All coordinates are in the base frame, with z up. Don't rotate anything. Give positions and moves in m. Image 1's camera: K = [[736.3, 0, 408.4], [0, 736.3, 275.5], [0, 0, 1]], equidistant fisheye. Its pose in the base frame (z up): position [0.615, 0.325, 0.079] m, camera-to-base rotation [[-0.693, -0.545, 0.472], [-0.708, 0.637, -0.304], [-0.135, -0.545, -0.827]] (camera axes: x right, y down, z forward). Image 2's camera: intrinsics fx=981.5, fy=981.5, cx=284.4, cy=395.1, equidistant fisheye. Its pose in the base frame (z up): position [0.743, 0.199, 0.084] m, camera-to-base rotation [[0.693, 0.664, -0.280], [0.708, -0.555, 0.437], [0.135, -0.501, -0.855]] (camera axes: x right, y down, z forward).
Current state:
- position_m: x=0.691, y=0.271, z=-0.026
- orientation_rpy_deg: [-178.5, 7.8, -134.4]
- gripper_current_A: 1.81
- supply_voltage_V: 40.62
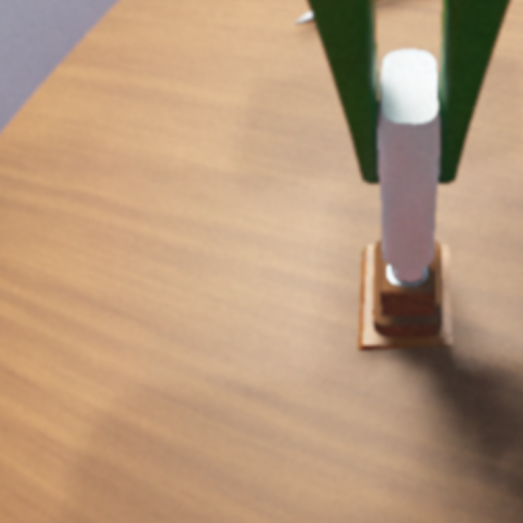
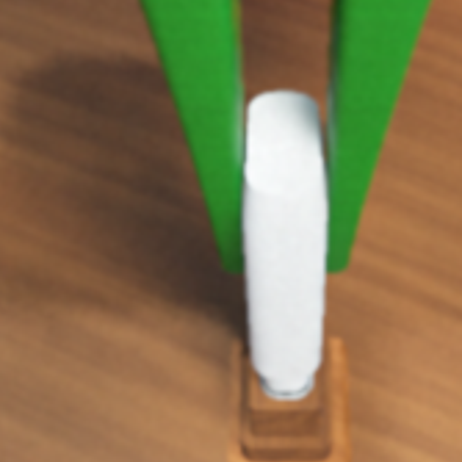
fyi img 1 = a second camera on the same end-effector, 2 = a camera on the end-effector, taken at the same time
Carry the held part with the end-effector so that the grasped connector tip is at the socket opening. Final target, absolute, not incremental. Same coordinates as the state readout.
x=0.691, y=0.271, z=-0.026
